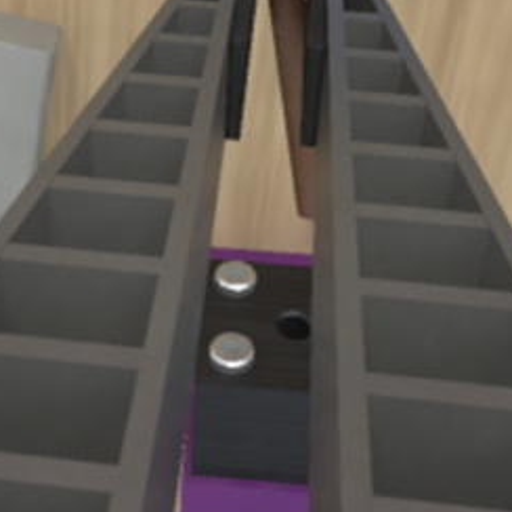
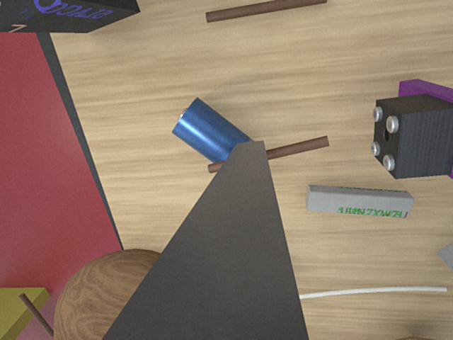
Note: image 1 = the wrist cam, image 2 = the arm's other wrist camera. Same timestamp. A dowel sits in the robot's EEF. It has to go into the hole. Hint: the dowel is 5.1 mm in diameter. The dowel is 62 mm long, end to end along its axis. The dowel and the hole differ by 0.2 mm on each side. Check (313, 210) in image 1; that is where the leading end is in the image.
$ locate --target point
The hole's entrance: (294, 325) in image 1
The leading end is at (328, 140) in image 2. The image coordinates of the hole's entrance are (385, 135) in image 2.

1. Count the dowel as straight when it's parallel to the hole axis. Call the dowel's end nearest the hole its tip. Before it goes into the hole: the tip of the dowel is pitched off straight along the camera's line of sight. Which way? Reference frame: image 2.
Toward the lens
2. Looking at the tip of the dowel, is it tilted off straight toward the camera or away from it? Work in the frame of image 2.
Toward
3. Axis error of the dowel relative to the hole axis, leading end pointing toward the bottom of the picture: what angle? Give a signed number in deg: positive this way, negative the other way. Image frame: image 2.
-8
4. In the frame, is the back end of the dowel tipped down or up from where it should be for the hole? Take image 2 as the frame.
down
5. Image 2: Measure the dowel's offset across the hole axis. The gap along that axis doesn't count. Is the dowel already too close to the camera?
Yes
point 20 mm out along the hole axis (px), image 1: (304, 229)
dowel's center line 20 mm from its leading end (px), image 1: (298, 90)
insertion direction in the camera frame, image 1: [-0.03, 0.88, 0.47]
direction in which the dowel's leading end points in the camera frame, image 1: [0.16, 0.93, 0.35]
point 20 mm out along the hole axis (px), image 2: (339, 140)
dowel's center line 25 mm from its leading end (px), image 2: (275, 153)
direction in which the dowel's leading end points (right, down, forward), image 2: [0.91, -0.21, -0.36]
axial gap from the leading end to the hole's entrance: 25.2 mm
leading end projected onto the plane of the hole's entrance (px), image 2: (387, 134)
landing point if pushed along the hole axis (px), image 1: (300, 333)
